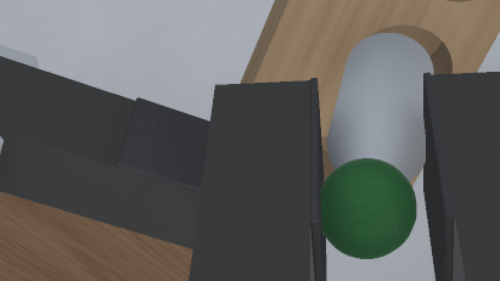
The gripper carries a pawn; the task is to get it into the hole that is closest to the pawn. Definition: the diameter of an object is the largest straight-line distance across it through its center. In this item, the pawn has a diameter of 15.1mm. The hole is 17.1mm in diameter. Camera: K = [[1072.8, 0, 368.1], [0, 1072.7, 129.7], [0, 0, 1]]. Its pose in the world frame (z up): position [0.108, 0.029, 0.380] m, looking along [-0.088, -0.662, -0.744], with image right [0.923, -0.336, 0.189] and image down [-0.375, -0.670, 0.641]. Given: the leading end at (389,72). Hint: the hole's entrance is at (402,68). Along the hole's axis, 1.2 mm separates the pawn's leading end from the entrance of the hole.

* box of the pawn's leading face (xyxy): [348, 34, 431, 109]
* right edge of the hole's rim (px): (452,66)
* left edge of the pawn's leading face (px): (348,72)
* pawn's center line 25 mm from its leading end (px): (377,142)
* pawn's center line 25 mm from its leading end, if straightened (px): (392,158)
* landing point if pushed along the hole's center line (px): (389,68)

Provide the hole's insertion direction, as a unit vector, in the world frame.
[0.14, -0.16, -0.98]

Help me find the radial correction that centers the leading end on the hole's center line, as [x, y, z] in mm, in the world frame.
[2.1, -0.8, 0.4]

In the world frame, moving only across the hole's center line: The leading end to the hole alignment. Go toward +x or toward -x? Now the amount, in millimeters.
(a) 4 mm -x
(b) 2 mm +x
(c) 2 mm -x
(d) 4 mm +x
b

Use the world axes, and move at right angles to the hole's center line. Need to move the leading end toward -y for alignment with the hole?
yes

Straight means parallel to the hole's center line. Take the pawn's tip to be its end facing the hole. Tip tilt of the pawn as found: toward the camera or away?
As found, the tip is tilted 6.8° away from the camera.

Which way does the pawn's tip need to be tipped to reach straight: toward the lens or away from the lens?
Toward the lens, by 6.8°.

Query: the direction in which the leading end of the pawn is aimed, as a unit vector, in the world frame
[0.18, -0.30, -0.94]

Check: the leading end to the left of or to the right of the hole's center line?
left

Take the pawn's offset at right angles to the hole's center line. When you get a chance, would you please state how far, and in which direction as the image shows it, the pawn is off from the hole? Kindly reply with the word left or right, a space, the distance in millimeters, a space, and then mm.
left 2 mm

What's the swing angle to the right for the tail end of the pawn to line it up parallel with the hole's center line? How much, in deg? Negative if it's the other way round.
+4.9

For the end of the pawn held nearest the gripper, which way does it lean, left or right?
left

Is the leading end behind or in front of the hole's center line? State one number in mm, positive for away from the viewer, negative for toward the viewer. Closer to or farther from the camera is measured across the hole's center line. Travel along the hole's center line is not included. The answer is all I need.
0
